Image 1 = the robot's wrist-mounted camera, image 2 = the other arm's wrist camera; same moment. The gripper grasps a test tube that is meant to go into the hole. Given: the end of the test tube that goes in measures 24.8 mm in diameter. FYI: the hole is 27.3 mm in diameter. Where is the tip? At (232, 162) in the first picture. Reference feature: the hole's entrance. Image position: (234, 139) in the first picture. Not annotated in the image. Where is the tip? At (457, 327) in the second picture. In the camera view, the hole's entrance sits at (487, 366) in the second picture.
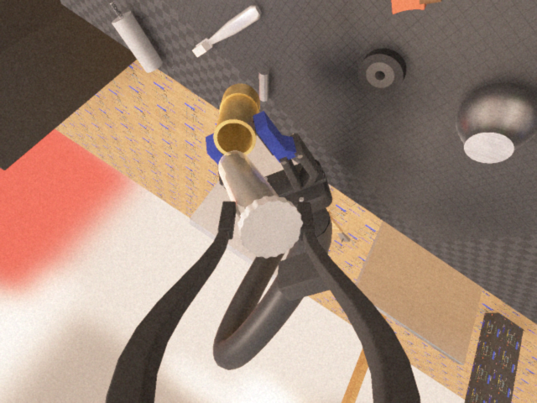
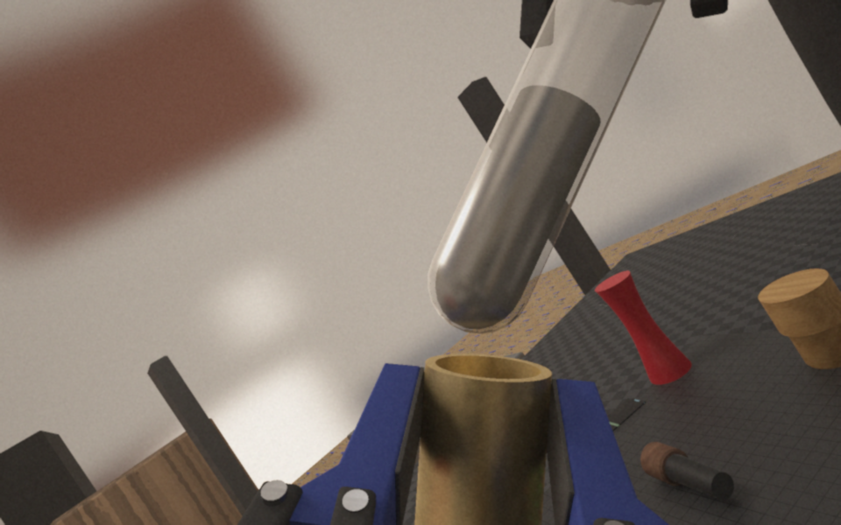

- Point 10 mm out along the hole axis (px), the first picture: (233, 145)
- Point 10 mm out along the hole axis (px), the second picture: (490, 327)
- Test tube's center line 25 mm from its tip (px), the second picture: (501, 233)
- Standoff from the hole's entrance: 10.9 mm
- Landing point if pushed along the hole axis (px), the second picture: (454, 373)
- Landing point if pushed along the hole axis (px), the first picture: (233, 155)

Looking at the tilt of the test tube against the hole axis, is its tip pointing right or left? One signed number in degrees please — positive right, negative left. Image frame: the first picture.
-13

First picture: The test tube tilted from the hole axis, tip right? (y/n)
No

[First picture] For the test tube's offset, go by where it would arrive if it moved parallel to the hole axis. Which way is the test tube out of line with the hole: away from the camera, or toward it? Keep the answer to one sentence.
It is out of line away from the camera.

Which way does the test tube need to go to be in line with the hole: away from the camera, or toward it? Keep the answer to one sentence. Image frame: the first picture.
It needs to go toward the camera.

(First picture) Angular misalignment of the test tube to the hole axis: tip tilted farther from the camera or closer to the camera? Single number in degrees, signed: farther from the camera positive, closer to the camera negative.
+18
